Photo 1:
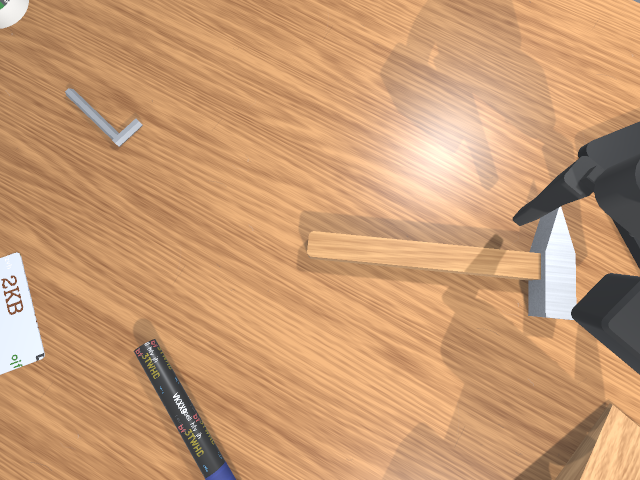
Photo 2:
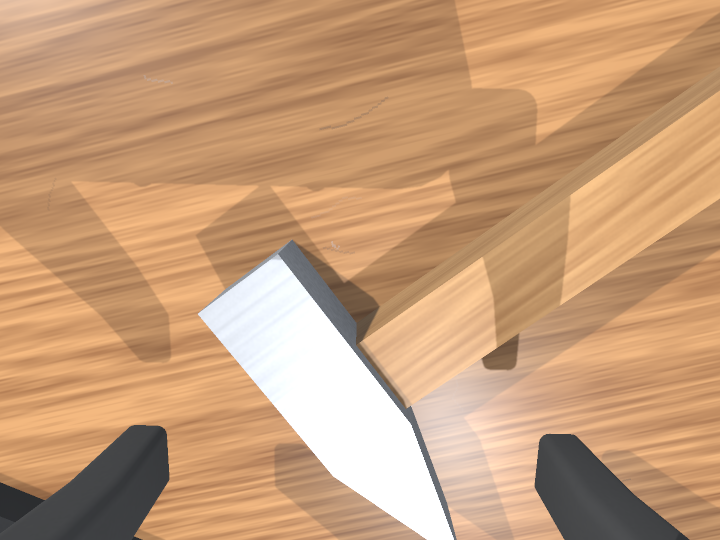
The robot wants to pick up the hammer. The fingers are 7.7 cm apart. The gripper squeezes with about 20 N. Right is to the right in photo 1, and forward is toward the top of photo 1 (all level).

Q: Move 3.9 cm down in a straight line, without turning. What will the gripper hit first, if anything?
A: The table
